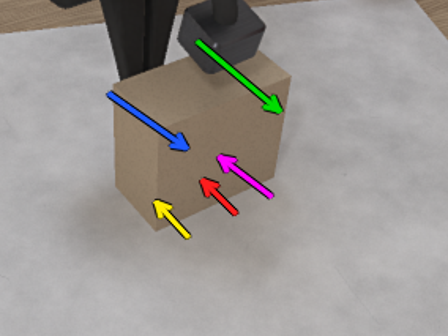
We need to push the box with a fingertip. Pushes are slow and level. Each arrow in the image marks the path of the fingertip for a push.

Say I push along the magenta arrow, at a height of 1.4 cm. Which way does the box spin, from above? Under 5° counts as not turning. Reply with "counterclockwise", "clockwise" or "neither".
counterclockwise
